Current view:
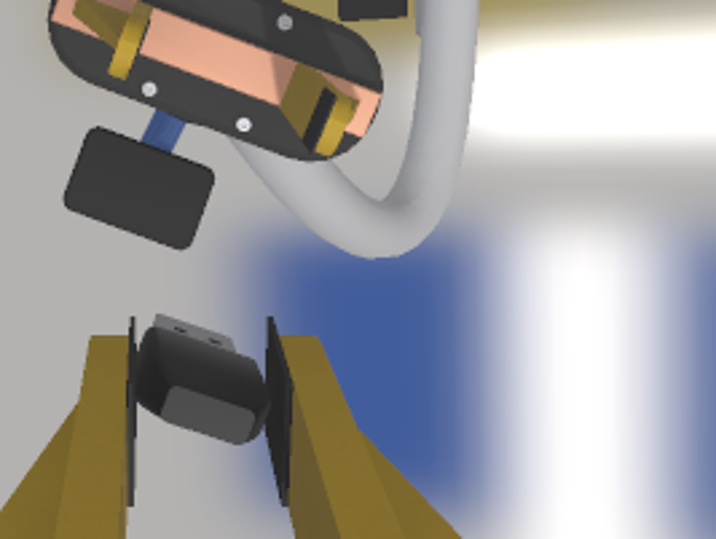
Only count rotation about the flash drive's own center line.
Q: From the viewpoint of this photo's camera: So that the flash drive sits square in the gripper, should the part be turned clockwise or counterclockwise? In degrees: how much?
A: Counterclockwise, 20 deg
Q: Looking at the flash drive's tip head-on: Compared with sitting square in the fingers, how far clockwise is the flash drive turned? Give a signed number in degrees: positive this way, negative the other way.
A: -20
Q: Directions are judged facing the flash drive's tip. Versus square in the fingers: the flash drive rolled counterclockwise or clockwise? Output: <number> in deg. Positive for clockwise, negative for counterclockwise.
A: -20
